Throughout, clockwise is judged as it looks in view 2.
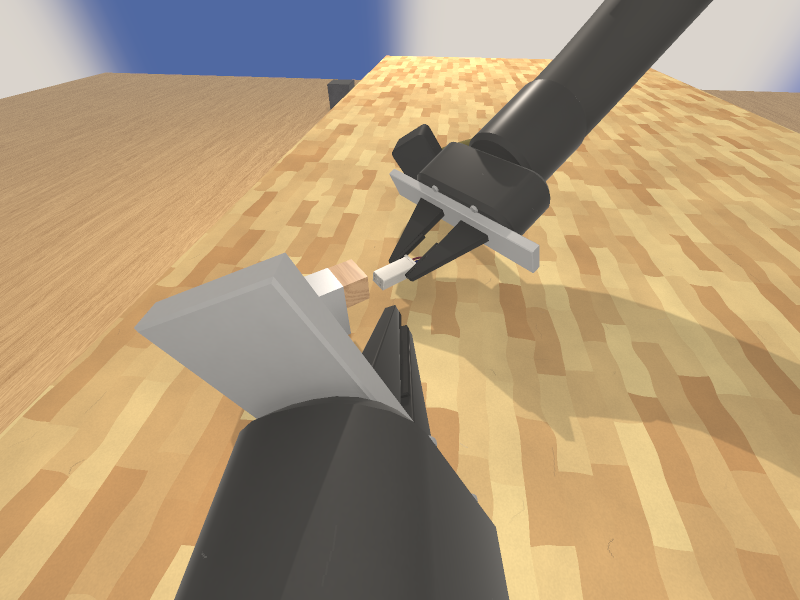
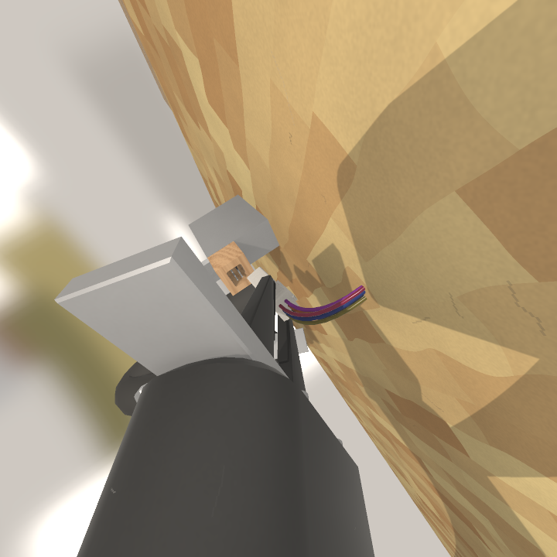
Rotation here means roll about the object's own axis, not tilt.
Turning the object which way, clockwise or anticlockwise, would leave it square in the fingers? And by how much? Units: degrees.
7 deg clockwise

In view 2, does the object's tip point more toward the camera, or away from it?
away

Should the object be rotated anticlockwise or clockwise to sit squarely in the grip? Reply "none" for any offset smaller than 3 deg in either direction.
clockwise
